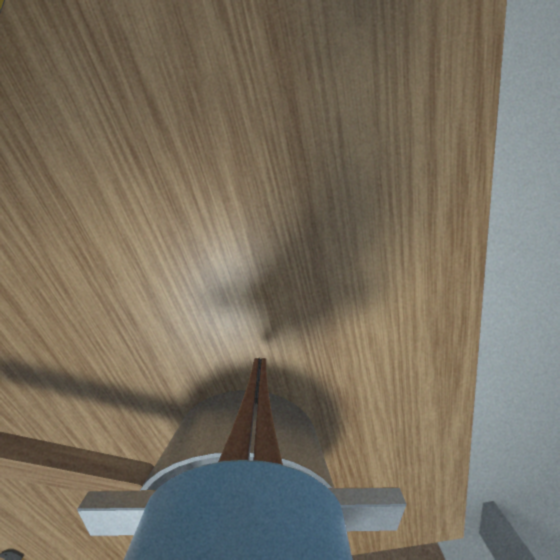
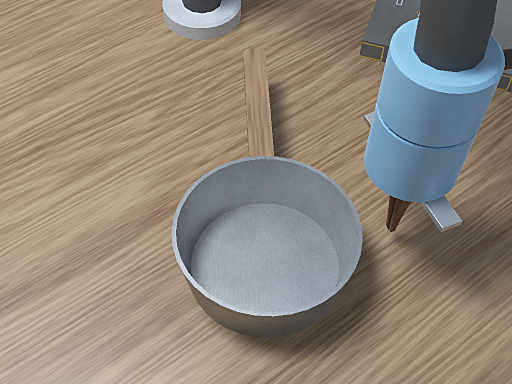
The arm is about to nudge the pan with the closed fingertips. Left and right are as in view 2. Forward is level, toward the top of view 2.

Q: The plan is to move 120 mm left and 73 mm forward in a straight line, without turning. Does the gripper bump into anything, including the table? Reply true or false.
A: true
